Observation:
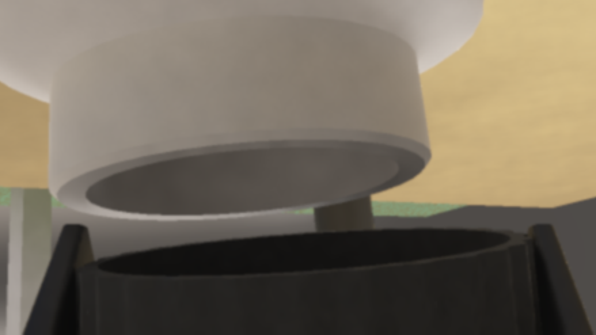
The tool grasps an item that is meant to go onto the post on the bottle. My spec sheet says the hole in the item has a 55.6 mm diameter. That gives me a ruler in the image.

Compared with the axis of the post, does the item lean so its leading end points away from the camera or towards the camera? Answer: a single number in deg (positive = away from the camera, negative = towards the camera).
-12
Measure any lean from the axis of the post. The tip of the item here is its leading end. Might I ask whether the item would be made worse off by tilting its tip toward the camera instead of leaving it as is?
Yes
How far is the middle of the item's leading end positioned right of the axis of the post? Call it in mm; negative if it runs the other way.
+7.7
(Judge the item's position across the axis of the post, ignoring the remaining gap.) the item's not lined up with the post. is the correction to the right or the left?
to the left
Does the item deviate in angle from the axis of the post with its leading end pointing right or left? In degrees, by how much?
1° right
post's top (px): [244, 186]
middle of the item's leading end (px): [304, 248]
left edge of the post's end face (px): [61, 203]
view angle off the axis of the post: 79°
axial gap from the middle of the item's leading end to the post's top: 9.7 mm
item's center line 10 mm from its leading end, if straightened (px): [311, 326]
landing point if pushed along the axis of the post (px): [298, 177]
